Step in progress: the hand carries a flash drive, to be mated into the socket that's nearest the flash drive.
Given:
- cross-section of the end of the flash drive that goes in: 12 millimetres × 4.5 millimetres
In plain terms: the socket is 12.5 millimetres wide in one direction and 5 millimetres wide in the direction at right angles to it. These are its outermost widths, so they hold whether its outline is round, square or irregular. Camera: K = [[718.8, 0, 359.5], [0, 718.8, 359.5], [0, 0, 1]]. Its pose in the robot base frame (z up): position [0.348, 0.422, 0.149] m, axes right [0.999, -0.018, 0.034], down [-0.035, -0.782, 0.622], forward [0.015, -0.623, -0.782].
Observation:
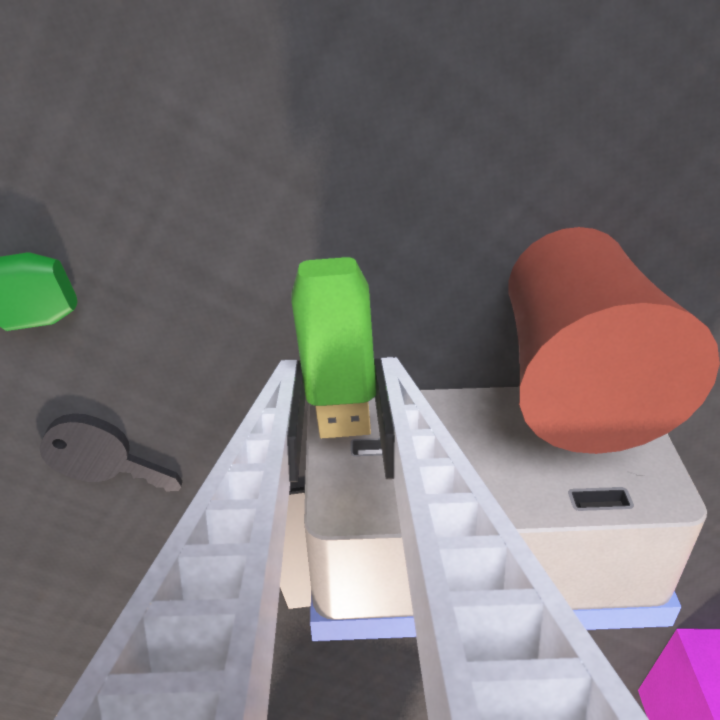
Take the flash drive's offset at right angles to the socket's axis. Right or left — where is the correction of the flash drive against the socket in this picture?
Right
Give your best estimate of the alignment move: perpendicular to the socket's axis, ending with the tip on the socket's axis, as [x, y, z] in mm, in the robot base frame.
[7.8, 0.0, -4.7]
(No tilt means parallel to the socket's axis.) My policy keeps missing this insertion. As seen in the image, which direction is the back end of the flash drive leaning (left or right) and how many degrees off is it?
Left, 3 degrees
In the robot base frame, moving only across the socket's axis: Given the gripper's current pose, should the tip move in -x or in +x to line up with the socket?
+x
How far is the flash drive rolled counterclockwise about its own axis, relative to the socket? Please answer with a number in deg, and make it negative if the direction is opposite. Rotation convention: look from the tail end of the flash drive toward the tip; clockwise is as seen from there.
0
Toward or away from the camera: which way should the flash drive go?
Away from the camera
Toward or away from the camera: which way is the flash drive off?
Toward the camera
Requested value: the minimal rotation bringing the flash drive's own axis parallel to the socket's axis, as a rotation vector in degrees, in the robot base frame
[0, 0, -3]
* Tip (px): [345, 430]
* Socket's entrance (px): [377, 446]
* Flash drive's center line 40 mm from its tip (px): [329, 287]
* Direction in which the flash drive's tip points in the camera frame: [0.07, 0.78, 0.62]
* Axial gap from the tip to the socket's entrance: 10.6 mm
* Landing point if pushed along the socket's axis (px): [346, 461]
